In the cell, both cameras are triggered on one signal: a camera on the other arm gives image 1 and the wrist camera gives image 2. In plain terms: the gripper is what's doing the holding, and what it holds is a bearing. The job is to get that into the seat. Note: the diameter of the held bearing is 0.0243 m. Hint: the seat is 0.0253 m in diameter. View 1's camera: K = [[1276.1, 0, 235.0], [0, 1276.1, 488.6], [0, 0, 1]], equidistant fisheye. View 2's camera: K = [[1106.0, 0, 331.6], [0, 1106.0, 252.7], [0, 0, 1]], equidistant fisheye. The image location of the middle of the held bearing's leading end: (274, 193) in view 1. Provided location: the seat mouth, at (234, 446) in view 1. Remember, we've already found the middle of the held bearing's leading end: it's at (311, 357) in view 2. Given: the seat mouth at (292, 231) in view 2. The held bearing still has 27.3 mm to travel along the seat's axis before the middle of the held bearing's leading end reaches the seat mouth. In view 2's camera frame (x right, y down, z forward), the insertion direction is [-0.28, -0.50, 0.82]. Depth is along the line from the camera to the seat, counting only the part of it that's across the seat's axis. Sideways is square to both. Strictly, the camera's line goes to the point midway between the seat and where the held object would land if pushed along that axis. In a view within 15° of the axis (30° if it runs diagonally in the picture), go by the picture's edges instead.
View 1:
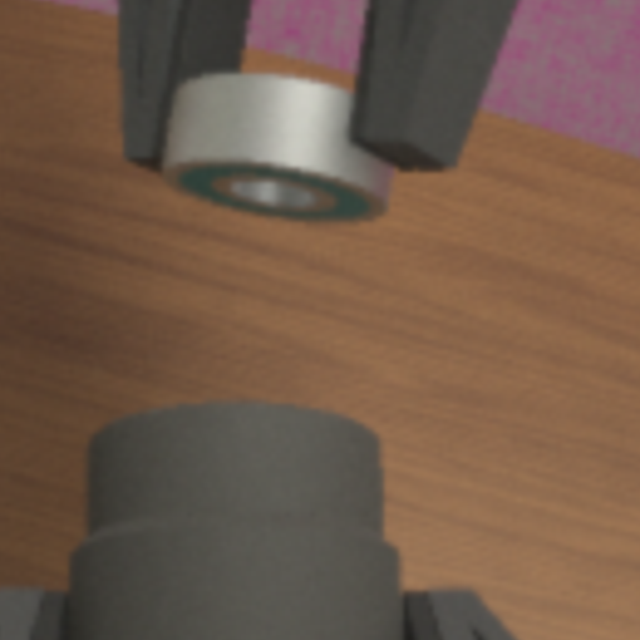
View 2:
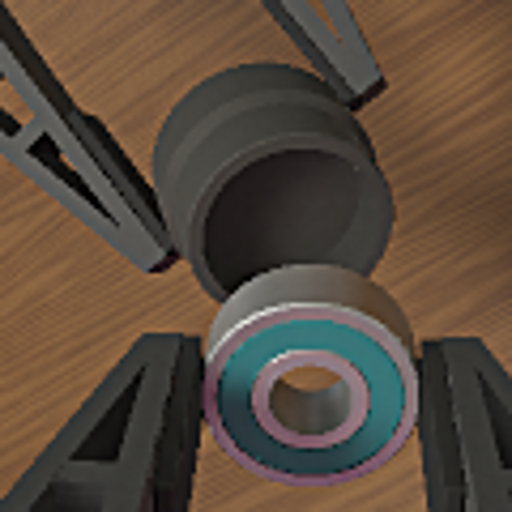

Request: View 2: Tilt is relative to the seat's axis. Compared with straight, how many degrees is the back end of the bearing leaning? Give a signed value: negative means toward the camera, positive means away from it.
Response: -11°
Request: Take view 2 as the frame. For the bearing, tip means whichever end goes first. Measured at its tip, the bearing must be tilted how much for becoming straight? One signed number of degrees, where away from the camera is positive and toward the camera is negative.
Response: -11°
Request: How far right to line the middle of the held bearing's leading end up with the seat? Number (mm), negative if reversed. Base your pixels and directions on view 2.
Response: 4.8
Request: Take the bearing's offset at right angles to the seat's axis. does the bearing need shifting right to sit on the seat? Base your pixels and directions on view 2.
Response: yes
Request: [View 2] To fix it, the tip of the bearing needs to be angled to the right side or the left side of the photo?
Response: It needs to be angled to the left side.
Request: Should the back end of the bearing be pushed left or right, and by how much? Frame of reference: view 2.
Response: Right, 13°
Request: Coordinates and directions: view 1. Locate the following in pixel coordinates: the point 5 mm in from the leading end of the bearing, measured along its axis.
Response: (281, 149)
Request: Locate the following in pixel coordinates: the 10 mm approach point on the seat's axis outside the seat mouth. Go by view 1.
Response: (234, 353)
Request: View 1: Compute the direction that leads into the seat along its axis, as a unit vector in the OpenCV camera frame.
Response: [0.00, 0.97, -0.25]
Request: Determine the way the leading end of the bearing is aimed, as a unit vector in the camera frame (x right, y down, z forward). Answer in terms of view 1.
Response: [-0.16, 0.99, -0.01]
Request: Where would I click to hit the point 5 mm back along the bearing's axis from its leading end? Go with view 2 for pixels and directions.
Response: (311, 380)
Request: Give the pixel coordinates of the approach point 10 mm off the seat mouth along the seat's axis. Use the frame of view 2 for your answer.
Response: (312, 269)
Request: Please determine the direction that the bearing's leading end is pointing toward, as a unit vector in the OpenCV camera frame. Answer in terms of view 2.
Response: [-0.01, -0.44, 0.90]
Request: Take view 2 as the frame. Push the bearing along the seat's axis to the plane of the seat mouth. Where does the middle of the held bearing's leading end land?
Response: (258, 241)
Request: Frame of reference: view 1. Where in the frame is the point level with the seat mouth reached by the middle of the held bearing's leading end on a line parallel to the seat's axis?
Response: (278, 439)
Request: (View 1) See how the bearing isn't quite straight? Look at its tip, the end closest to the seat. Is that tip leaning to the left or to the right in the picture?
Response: Left
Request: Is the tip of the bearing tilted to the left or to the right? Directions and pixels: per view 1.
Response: The tip is tilted to the left.
